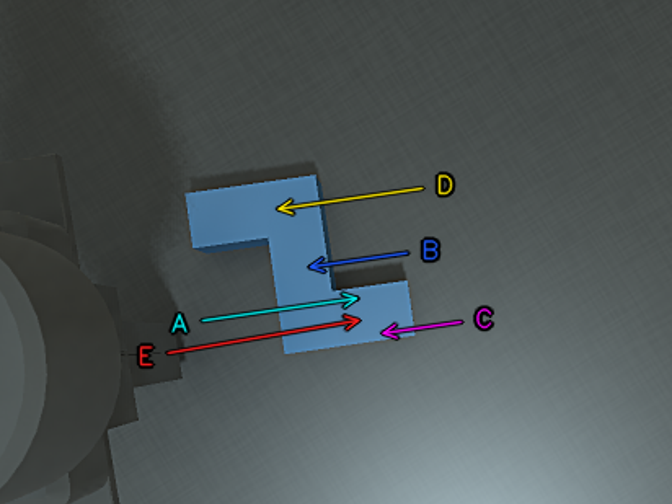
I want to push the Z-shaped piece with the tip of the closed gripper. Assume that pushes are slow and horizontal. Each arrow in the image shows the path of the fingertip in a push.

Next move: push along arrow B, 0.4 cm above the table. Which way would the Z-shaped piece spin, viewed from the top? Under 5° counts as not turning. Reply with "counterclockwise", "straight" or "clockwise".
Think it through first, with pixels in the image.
The push goes from (407, 252) to (310, 266).
In the image, it goes mostly left.
The center of mass is at (303, 266).
The push's line passes through the center of mass.
Pushing left, through the center of mass, slides it with almost no turn.
Answer: straight
